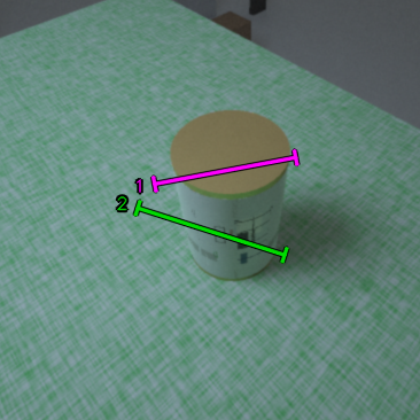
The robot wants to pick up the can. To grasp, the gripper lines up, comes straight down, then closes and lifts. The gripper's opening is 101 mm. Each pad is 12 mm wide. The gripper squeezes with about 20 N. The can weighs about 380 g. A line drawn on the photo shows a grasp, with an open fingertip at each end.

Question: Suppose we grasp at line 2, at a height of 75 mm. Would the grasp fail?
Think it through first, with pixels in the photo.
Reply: Open fingertips: (137, 208) and (284, 254)
Way in: clear.
The fingers overlap it by 35 mm from their tips.
They meet a corner or a slope.
That's too steep for friction to hold.
Answer: Yes
